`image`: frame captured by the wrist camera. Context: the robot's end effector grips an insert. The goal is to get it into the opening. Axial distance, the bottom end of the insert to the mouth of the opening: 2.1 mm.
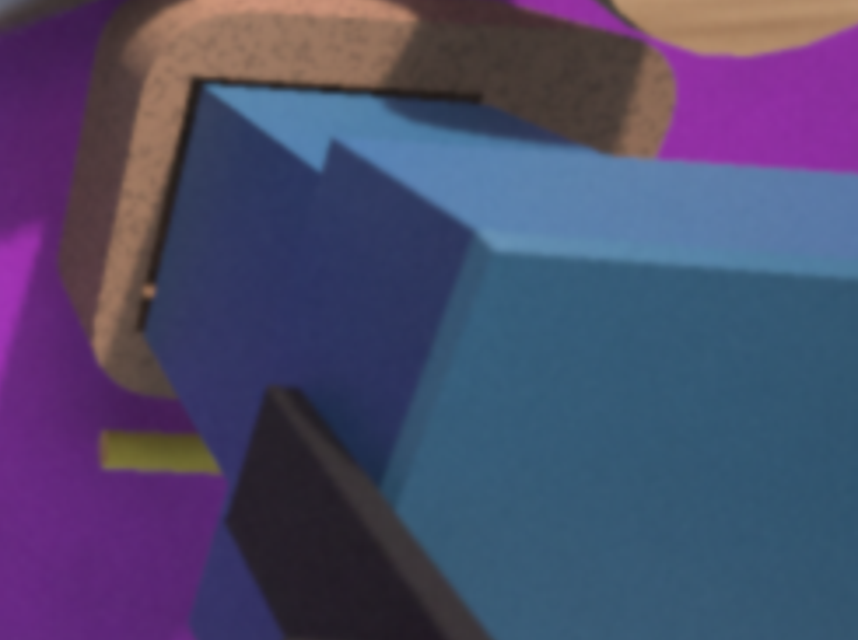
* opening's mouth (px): (298,219)

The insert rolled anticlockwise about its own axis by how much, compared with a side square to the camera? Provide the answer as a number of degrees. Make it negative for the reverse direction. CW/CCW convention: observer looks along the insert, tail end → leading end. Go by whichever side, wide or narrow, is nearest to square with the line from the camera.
35
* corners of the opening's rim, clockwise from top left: (191,75), (484,93), (395,350), (134,331)
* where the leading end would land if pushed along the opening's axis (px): (298,220)

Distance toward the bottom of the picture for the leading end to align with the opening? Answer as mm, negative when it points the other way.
-0.1
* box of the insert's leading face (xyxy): [151, 92, 474, 346]
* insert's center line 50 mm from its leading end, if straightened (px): (483,384)

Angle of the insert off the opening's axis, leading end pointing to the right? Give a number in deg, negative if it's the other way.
0
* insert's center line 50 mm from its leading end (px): (483,384)
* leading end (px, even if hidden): (303,225)
